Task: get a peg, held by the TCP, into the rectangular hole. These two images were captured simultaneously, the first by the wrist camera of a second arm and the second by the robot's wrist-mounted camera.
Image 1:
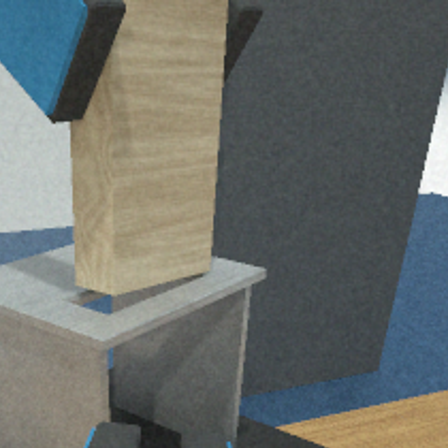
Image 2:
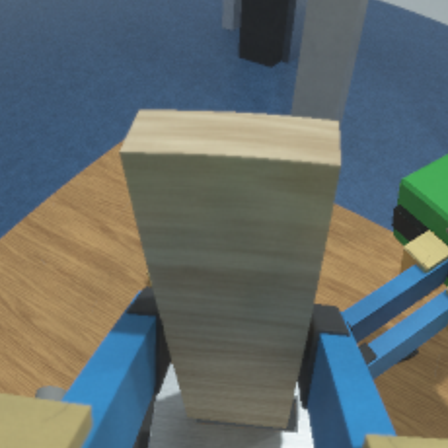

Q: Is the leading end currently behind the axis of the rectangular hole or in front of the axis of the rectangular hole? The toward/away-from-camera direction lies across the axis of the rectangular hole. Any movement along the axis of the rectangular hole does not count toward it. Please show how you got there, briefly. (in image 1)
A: Image 1: leading end at [146, 277], rectangular hole at [137, 286]
Image 2: leading end at [238, 406], rectangular hole at [247, 409]
Let g be the gap along the axis, d the offset away from image 1's camera, and s the offset to the right in image 1
s ≈ 2.3 mm
In image 1 it looks 2.5 mm out along the axis: 0.95 g + 0.31 d = 2.5
In image 2 it looks 0.4 mm out along the axis: 0.42 g - 0.65 d + 0.64 s = 0.4
Solving: g = 1.7 mm, d = 2.8 mm
Final answer: Behind
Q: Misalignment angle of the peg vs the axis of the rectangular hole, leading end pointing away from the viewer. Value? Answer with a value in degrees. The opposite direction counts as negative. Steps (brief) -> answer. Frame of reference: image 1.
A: If it were straight, the peg would be seen about 72° from end-on
It's seen about 77° from end-on
Its tail end leans 77 - 72 = 5° away from the viewer, so its leading end points toward the viewer
Final answer: -5
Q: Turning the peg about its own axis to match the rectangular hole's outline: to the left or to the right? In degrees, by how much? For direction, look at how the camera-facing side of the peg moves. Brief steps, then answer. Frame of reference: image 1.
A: Across its leading end, its midline runs from [127, 273] to [165, 282]
Matched to the rectangular hole, that would run from [126, 273] to [166, 282]
So it's rolled about 2° to the left
Final answer: Right, 2 degrees
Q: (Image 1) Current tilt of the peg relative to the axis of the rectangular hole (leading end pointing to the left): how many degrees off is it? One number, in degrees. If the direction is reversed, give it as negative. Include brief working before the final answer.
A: Leading end at [146, 277]
50 mm back along its center line: [149, 65]
If it were straight, that would be at [147, 66]
The difference has a component of 2.9 px to the right
At about 4.16 px/mm, that's 2.9 / 4.16 = 0.7 mm
Its tail end leans asin(0.7 / 50) = 1° that way, so its leading end points to the left
Final answer: 1
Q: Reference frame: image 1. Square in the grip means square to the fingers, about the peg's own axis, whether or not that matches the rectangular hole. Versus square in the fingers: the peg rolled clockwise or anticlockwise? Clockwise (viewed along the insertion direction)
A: Clockwise
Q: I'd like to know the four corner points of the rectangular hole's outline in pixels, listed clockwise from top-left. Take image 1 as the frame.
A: [66, 299], [162, 264], [202, 275], [108, 313]
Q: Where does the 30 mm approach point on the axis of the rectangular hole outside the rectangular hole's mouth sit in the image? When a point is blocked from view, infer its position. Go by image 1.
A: [137, 168]
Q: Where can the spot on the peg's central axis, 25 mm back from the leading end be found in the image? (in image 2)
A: [238, 380]
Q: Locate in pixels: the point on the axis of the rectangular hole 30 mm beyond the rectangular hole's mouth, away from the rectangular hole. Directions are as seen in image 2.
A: [253, 375]
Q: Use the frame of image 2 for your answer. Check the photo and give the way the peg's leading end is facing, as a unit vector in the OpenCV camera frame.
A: [0.02, 0.49, 0.87]
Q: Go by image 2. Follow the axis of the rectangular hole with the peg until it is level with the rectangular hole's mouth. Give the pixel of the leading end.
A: [238, 408]
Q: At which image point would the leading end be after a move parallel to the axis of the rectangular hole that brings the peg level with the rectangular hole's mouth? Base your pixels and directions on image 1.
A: [146, 283]
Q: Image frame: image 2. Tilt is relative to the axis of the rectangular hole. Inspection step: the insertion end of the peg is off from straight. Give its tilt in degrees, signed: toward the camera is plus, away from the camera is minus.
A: -2°
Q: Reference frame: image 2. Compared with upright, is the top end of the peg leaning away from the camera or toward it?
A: toward
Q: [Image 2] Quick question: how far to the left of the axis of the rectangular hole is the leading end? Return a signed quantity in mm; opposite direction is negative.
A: 3.6
